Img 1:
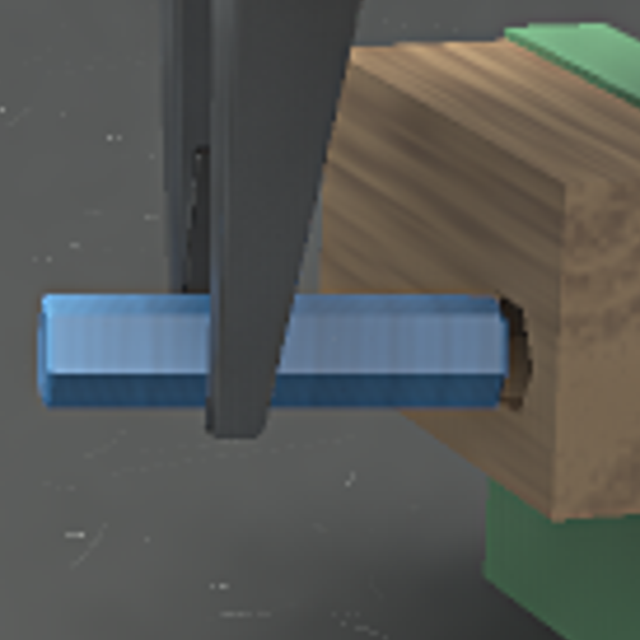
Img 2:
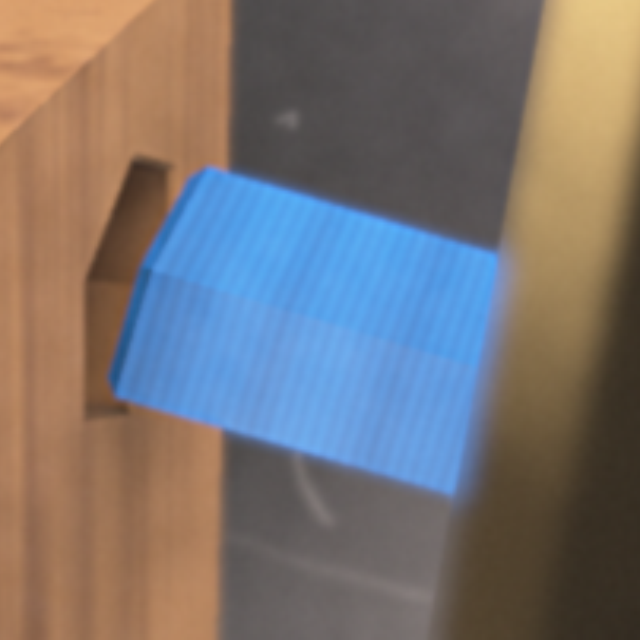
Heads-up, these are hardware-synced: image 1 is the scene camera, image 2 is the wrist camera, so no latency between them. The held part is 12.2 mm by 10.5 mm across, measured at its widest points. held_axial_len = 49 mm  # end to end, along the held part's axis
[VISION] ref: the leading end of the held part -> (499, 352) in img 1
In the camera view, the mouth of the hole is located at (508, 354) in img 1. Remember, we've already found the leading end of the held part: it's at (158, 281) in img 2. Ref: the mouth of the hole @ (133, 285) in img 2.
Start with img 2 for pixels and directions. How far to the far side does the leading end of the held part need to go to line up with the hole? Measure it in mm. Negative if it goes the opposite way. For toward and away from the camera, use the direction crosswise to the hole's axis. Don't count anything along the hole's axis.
+0.7
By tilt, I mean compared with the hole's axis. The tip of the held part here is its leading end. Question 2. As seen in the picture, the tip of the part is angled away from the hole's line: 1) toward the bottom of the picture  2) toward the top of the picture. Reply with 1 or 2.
2
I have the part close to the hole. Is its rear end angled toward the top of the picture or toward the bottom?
Bottom
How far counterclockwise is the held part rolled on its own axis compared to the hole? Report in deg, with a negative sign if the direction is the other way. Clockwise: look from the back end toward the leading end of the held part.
-6
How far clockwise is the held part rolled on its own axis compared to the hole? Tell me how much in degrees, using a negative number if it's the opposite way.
+6
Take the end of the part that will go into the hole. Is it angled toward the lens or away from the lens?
Toward the lens
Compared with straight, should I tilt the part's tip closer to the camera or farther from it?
Farther from the camera.
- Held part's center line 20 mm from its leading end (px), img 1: (313, 352)
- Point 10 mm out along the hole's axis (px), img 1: (421, 360)
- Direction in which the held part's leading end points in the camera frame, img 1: [0.99, 0.03, 0.16]
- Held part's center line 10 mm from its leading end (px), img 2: (366, 343)
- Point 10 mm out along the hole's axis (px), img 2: (347, 305)
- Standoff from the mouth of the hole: 1.3 mm
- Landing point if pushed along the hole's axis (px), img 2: (129, 279)
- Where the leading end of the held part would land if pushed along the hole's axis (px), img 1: (510, 351)
